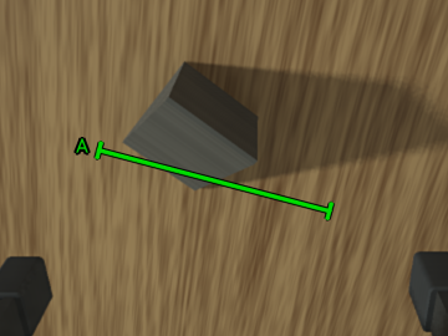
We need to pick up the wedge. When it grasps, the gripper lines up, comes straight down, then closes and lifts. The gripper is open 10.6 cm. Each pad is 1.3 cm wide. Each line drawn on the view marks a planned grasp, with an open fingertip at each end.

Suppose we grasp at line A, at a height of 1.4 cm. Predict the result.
It slips out as the fingers close.
